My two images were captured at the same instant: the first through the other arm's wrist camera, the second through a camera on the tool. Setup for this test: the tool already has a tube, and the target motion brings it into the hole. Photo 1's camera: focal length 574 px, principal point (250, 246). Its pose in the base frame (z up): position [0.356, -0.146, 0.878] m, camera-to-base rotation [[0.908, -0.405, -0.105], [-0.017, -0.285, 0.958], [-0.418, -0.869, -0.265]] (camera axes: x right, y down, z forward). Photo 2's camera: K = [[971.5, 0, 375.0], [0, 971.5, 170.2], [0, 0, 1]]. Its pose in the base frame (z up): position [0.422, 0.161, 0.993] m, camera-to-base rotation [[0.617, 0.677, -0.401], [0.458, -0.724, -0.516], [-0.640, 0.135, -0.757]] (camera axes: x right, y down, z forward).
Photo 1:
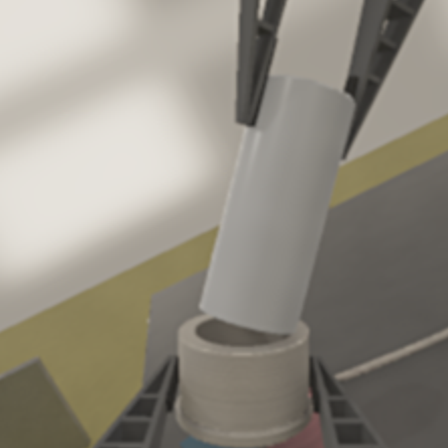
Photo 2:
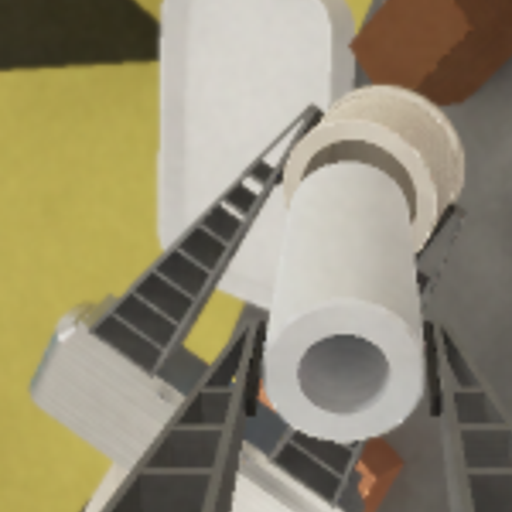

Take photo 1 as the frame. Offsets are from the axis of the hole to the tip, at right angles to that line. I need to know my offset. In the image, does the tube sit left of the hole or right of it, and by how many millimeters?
Right of it, 1.4 mm
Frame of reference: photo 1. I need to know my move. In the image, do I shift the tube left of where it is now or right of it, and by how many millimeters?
Left of it, 1.4 mm
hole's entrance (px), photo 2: (357, 197)
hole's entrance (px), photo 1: (243, 328)
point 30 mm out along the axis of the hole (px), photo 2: (318, 244)
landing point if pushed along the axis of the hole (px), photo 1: (248, 333)
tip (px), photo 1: (247, 318)
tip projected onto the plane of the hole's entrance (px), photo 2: (354, 211)
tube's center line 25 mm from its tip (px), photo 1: (267, 241)
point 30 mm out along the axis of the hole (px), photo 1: (242, 237)
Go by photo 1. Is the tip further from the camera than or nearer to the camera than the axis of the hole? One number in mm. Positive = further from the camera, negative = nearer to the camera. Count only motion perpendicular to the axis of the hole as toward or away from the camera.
-3.9
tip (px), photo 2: (349, 218)
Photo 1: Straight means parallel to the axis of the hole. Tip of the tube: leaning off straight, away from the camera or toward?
Toward
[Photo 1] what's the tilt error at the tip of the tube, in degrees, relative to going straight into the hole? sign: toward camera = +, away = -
+9°
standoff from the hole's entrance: 4.8 mm
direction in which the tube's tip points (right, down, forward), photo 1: [-0.25, 0.97, 0.04]
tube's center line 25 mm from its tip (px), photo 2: (347, 261)
